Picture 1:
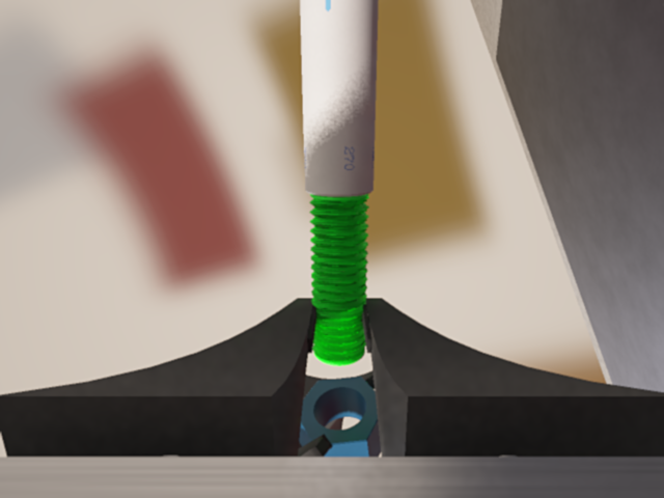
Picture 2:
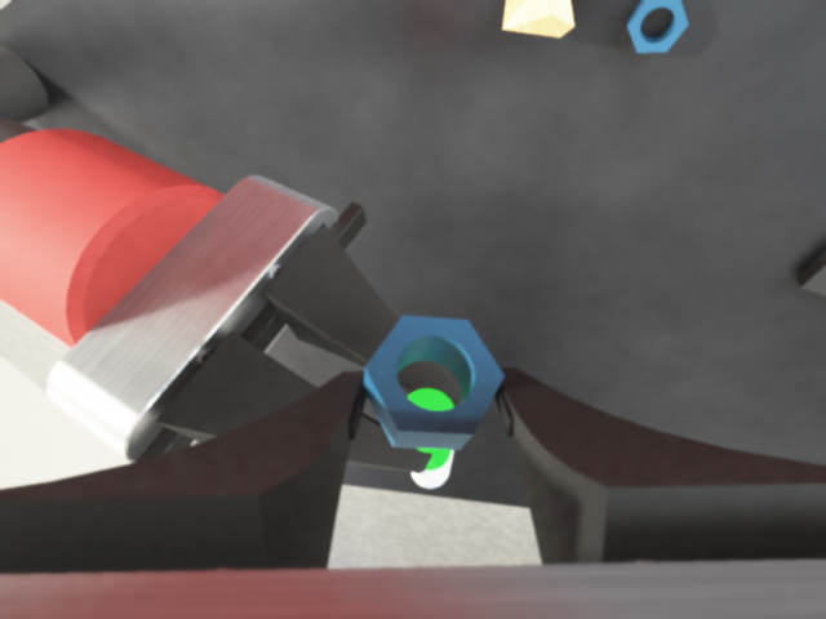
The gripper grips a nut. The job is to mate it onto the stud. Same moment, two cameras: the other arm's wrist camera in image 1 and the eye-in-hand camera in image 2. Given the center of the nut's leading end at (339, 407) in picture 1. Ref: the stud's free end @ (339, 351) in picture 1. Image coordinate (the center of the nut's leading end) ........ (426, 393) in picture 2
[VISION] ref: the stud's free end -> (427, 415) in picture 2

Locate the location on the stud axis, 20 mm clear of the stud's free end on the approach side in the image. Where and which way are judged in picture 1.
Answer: (339, 407)
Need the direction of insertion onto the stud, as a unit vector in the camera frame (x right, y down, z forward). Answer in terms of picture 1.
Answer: [0.00, -0.96, -0.28]
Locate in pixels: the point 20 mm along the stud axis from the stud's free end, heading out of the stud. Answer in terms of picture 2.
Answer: (426, 393)
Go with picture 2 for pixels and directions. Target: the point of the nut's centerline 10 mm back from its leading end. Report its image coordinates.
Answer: (433, 377)
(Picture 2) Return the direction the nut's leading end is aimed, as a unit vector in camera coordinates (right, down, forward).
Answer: [-0.13, 0.51, 0.85]
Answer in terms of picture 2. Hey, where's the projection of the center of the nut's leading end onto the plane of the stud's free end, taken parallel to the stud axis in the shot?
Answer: (427, 414)
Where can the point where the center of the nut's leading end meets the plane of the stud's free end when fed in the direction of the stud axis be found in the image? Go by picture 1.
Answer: (339, 351)
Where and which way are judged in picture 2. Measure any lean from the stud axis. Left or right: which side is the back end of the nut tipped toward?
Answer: Right
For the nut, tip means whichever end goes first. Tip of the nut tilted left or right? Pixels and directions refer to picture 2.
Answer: Left
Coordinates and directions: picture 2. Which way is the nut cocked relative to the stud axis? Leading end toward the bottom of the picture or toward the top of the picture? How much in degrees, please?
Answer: down, 3°
